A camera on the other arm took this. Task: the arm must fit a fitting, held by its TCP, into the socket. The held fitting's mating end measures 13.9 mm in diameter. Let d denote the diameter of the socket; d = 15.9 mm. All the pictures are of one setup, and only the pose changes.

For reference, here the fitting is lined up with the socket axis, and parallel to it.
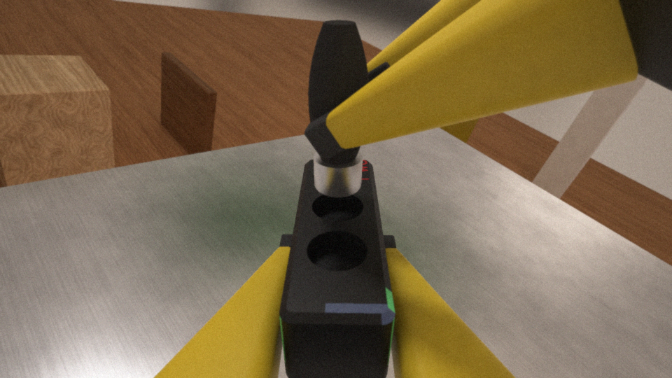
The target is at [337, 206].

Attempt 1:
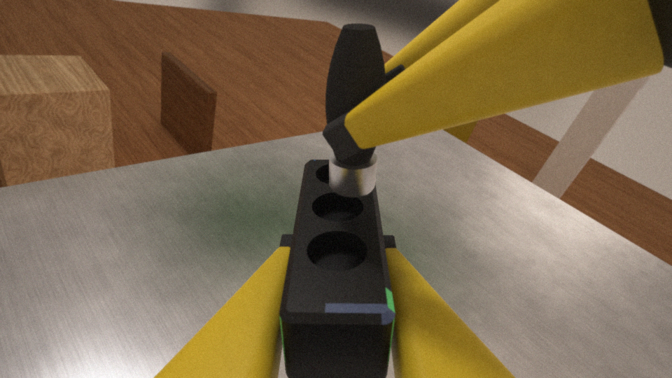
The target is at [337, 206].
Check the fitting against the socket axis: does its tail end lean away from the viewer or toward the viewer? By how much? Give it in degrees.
toward, 3 deg

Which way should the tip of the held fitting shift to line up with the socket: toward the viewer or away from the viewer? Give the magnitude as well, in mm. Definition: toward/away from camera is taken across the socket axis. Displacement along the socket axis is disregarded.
toward, 1.9 mm

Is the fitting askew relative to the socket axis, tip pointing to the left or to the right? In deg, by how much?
left, 1 deg

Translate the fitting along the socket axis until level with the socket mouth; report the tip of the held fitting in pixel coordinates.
[351, 202]

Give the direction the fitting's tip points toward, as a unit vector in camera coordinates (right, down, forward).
[-0.01, 0.83, 0.56]

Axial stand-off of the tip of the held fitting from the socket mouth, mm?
6.6 mm

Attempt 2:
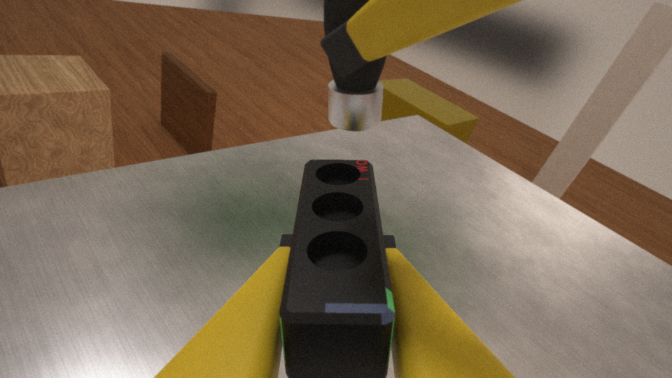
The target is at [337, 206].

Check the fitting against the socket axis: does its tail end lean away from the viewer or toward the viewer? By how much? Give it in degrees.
toward, 2 deg

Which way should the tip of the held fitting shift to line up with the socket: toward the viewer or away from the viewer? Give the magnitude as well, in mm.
away, 0.8 mm

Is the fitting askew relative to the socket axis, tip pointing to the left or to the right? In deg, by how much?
0 deg

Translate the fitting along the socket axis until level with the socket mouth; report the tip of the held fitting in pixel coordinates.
[351, 207]

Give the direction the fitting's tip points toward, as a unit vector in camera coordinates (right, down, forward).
[-0.01, 0.83, 0.56]

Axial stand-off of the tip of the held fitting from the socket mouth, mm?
28.2 mm

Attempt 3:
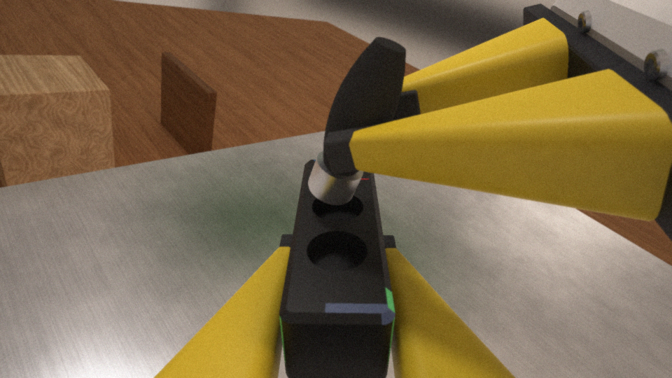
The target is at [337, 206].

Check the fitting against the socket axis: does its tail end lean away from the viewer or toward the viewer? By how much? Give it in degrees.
toward, 7 deg

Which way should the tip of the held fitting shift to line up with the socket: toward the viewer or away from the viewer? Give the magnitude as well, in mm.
away, 0.6 mm

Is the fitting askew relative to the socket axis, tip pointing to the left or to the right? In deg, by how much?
left, 18 deg

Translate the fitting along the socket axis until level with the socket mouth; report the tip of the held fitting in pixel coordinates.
[330, 207]

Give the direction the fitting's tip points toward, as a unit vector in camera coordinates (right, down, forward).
[-0.32, 0.74, 0.59]

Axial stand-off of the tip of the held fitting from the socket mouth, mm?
6.3 mm

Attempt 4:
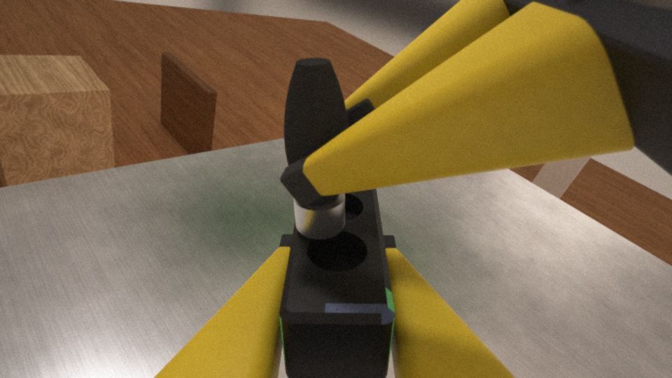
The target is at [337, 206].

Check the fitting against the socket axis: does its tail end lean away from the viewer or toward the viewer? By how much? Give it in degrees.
0 deg

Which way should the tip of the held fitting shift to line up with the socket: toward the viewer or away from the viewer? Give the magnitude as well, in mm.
away, 10.5 mm

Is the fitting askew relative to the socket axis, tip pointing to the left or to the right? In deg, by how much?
right, 1 deg

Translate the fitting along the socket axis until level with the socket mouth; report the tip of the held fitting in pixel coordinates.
[320, 227]

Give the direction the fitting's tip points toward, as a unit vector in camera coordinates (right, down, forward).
[0.01, 0.85, 0.52]

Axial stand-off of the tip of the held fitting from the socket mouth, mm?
0.9 mm

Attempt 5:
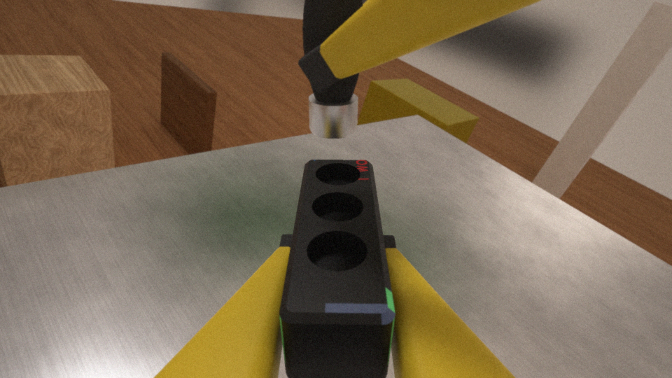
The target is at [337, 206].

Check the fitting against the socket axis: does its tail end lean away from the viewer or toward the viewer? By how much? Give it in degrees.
0 deg

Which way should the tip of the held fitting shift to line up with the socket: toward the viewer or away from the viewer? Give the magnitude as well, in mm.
toward, 7.8 mm

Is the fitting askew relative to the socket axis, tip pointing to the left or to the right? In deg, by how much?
0 deg

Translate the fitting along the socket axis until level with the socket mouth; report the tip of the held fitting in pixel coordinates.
[333, 192]

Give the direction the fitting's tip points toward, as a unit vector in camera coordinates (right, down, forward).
[-0.01, 0.85, 0.53]

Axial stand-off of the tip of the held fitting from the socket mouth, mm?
21.9 mm
